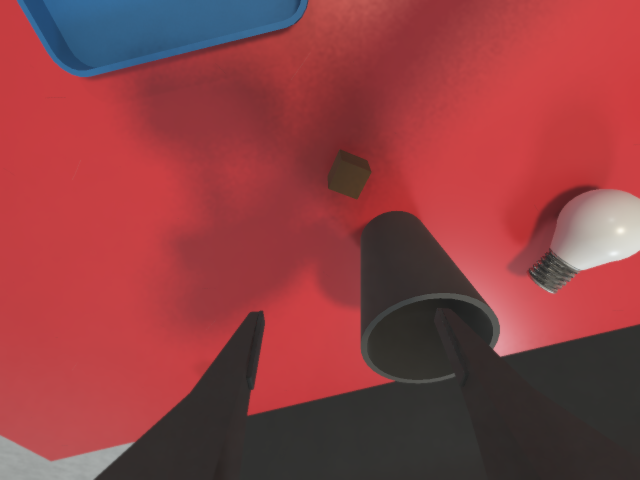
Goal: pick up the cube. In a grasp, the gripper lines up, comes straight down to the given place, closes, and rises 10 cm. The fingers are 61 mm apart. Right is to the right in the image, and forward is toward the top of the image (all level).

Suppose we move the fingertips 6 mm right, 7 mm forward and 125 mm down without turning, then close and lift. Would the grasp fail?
No
